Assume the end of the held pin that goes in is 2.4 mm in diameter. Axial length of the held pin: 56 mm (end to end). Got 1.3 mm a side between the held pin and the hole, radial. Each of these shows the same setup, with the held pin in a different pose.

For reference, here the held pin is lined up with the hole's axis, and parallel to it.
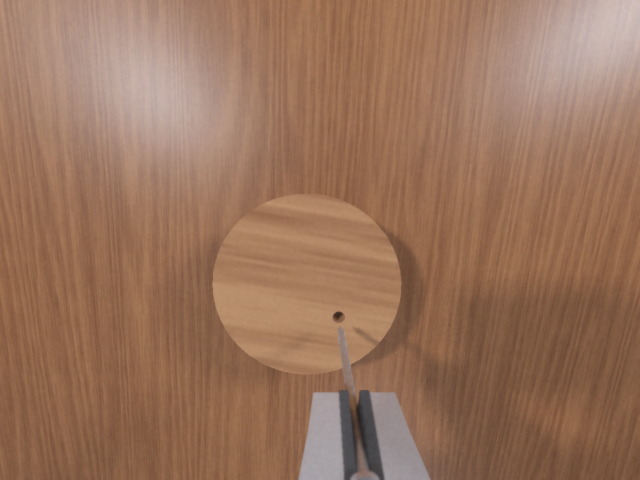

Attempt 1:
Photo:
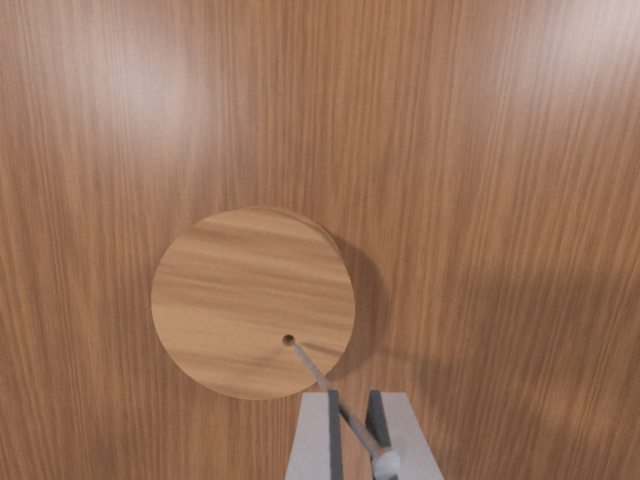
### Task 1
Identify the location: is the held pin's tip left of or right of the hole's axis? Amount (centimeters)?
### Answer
0.2 cm right
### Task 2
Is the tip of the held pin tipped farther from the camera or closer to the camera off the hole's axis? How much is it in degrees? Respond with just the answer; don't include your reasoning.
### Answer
14° farther
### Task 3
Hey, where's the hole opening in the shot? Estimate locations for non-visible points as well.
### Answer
[288, 340]
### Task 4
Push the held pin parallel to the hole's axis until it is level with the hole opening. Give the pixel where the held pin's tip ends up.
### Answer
[294, 339]

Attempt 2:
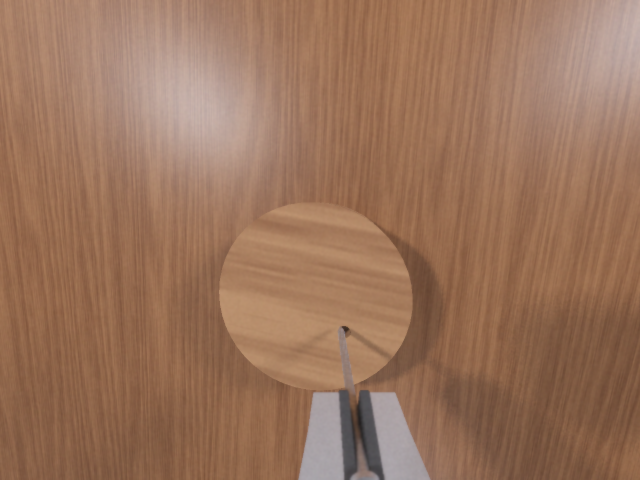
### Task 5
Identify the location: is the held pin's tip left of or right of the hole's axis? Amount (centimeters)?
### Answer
0.2 cm left
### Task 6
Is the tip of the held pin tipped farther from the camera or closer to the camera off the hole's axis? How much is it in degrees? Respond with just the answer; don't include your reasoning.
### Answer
1° closer
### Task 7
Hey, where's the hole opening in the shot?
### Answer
[344, 332]
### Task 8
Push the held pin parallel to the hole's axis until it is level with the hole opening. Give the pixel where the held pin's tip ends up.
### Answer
[340, 324]
